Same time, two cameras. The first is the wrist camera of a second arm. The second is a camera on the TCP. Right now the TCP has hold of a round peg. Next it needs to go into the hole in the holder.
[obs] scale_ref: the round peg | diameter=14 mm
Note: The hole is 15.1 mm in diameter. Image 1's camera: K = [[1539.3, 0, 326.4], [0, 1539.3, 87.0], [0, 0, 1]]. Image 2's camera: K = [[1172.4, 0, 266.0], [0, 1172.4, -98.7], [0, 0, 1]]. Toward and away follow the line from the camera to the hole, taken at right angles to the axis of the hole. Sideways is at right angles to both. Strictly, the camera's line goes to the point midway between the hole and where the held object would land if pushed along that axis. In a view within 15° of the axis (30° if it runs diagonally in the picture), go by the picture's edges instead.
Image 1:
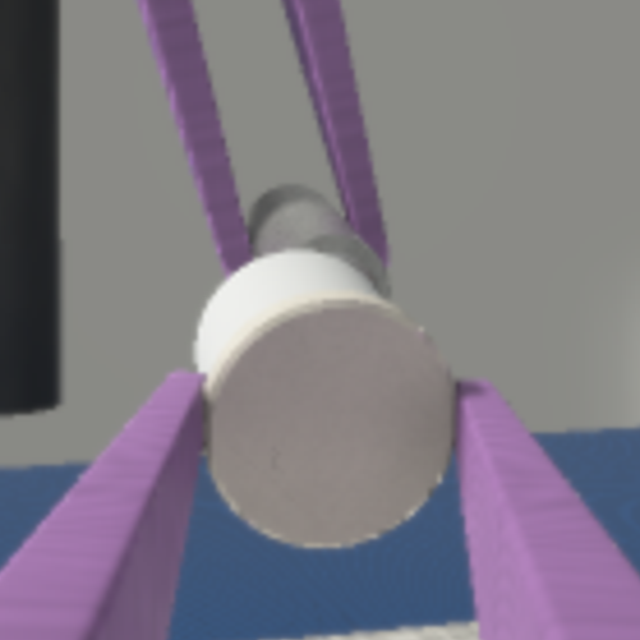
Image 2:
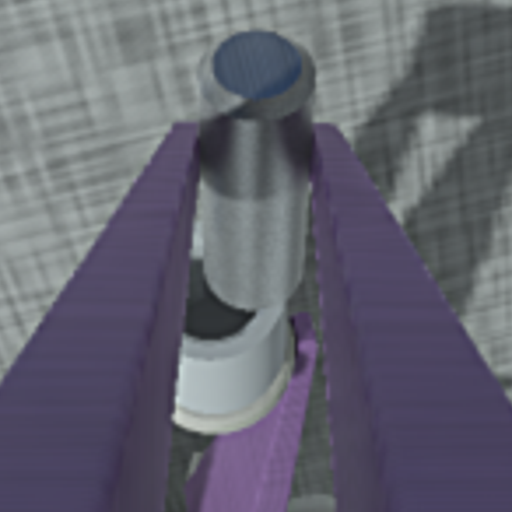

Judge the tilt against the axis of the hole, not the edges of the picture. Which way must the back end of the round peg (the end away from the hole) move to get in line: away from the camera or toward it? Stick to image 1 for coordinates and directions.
Toward it
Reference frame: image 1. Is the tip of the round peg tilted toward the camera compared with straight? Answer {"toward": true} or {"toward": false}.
{"toward": true}
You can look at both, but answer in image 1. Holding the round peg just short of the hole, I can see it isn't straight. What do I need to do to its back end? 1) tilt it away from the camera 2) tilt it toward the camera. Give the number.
2
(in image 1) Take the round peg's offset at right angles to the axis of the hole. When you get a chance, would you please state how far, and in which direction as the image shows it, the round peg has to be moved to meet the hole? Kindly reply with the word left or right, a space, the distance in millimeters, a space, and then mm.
left 6 mm
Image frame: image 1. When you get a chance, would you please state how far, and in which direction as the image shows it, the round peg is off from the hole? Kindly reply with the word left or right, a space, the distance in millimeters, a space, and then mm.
right 6 mm
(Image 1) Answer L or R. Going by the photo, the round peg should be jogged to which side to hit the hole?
L
